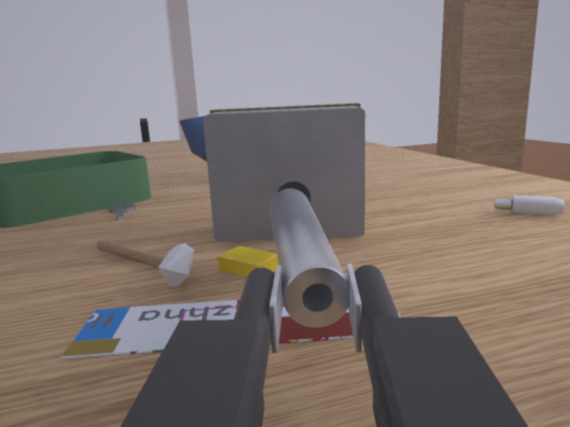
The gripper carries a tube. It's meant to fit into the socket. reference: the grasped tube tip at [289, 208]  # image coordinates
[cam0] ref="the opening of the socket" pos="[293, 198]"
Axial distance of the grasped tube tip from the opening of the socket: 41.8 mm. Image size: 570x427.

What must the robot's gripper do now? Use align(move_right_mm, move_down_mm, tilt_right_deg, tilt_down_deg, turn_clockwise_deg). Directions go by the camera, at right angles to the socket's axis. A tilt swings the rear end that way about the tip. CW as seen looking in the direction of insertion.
align(2.4, 4.0, -5, 0, 0)
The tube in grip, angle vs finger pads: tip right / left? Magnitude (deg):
7° left
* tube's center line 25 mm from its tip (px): [293, 219]
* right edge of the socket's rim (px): [311, 198]
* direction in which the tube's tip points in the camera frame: [-0.07, -0.28, 0.96]
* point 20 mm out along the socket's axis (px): [293, 205]
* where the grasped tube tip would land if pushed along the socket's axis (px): [290, 193]
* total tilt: 5°
